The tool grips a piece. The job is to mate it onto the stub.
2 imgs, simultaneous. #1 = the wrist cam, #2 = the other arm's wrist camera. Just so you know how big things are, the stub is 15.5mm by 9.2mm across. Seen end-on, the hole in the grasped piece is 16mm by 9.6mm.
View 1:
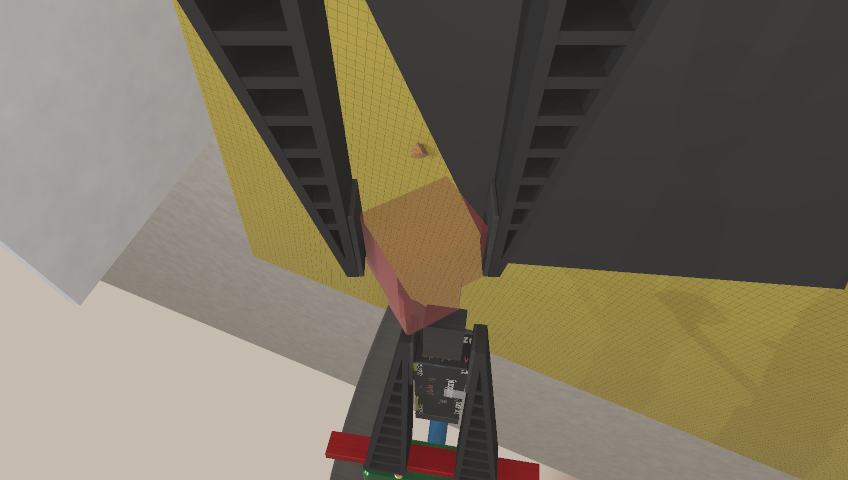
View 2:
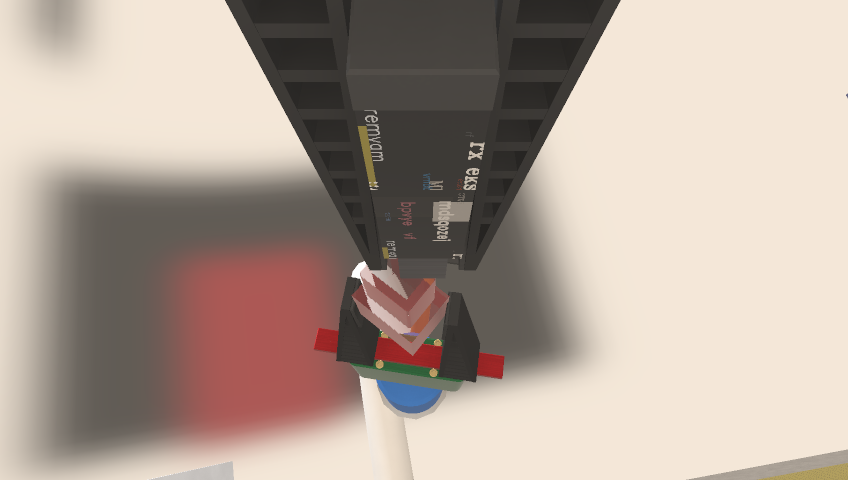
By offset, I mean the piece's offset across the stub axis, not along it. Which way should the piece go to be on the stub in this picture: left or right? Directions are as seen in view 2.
right
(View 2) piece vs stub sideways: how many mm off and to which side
9.0 mm, left
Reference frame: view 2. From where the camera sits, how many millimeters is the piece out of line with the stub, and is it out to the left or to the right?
9.0 mm, to the left
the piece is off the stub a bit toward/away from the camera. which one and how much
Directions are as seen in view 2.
toward, 2.4 mm
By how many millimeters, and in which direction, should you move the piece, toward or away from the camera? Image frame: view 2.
2.4 mm away from the camera
